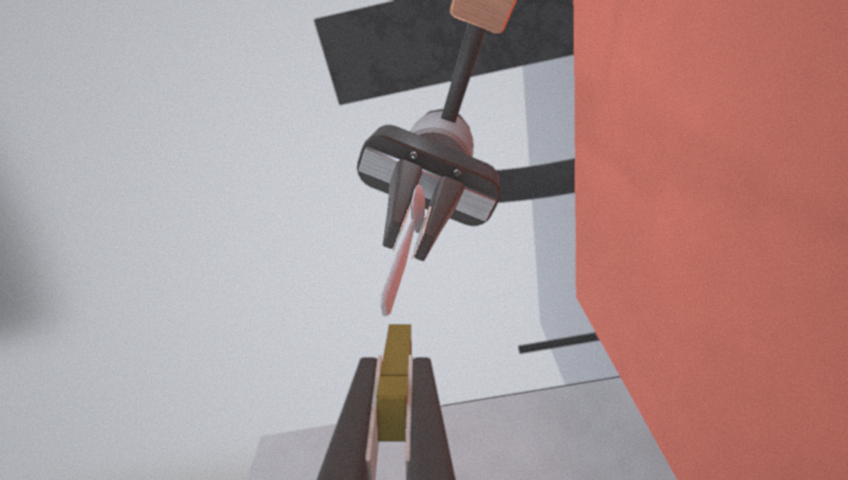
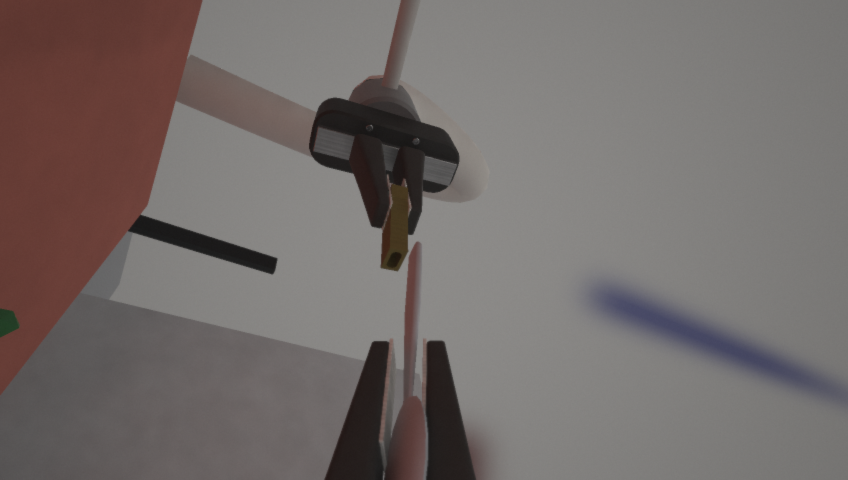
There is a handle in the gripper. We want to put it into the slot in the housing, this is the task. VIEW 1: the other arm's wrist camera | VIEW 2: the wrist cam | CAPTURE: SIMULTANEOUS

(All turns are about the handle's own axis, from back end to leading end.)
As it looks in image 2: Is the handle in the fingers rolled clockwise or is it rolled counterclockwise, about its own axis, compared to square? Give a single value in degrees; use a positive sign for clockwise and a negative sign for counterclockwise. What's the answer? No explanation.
26
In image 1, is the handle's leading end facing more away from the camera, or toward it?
toward
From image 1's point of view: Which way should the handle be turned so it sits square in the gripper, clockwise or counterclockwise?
clockwise
